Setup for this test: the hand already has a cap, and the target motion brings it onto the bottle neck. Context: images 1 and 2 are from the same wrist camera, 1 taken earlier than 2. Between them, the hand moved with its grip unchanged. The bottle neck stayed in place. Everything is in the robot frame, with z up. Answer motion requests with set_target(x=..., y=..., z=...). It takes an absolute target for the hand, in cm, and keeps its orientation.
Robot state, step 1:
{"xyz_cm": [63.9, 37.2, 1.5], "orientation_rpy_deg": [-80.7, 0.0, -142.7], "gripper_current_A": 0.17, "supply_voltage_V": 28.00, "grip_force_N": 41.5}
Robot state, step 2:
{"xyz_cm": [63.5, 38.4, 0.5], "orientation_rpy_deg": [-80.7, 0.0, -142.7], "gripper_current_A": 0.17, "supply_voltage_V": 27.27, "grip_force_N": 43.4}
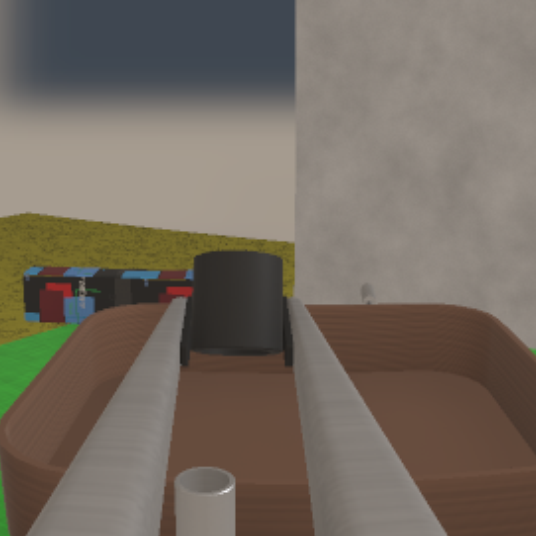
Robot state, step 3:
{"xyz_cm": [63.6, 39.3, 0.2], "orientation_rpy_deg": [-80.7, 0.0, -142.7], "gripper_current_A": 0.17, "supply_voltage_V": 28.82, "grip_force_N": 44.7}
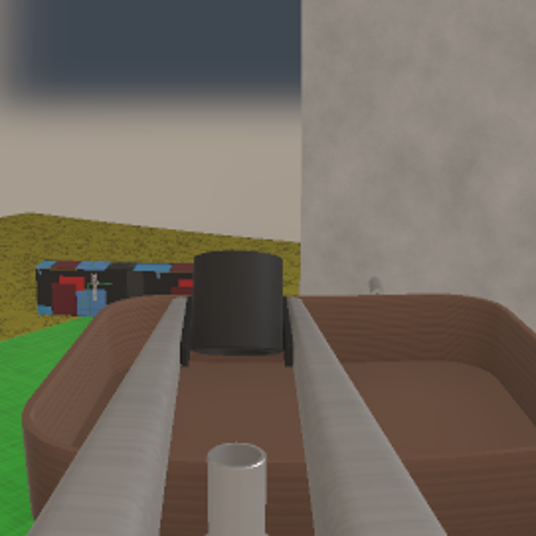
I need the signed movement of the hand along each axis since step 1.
[-0.3, 2.1, -1.3]
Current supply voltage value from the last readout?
28.82 V
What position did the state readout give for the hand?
[63.6, 39.3, 0.2]
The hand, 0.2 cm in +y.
set_target(x=63.6, y=39.5, z=0.2)
